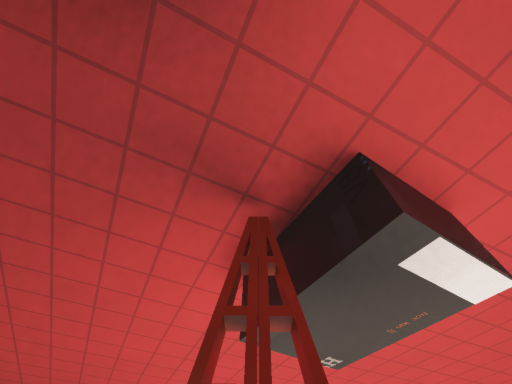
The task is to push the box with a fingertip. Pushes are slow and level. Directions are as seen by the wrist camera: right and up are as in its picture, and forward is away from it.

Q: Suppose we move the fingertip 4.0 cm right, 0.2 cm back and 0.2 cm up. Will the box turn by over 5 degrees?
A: Yes.
